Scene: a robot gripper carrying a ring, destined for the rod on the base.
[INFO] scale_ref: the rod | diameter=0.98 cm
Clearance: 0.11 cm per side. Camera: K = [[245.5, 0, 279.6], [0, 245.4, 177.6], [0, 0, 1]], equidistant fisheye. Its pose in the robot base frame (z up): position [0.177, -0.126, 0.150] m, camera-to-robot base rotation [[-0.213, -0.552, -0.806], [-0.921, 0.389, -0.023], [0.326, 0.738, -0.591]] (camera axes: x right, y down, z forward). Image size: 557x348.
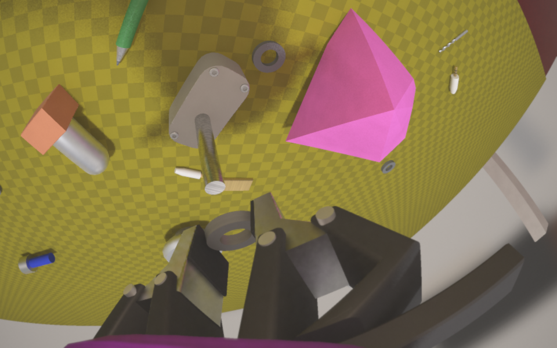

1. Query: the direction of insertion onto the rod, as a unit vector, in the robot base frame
[0.00, 0.00, -1.00]
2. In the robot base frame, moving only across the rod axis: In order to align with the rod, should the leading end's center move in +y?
Yes
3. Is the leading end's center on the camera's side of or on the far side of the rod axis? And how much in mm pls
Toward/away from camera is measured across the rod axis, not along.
Camera's side, 9.0 mm
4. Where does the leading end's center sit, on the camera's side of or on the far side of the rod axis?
Camera's side
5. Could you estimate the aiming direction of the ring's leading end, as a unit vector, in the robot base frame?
[0.00, 0.00, -1.00]
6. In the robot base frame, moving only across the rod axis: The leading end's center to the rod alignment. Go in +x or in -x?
-x
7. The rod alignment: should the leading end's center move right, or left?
Left
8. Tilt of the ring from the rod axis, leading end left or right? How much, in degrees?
0.0 deg
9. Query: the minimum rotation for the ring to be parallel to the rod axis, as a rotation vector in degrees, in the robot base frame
[0, 0, 0]
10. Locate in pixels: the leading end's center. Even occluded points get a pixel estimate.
(233, 227)
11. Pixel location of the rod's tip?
(215, 188)
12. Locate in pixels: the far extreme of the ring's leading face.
(236, 239)
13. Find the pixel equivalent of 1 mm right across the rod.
2.1
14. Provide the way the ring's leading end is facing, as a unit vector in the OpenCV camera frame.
[-0.33, -0.74, 0.59]
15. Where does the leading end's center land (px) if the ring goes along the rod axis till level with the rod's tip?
(219, 173)
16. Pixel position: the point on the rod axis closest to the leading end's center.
(227, 239)
